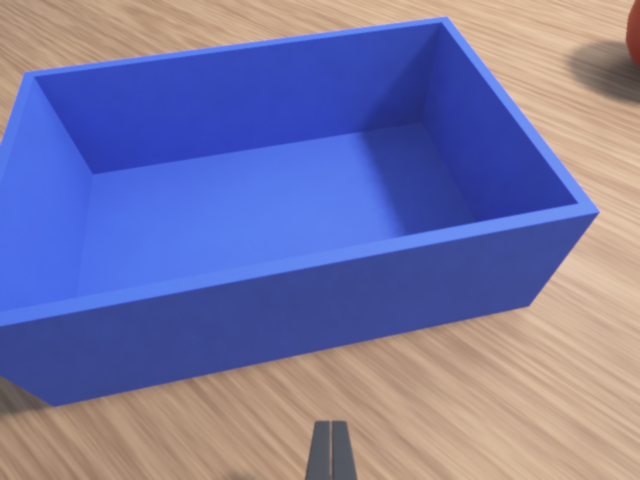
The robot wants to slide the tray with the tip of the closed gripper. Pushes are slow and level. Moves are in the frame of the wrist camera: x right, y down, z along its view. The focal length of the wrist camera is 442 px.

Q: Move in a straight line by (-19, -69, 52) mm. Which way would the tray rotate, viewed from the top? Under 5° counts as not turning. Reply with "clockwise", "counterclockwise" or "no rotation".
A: no rotation
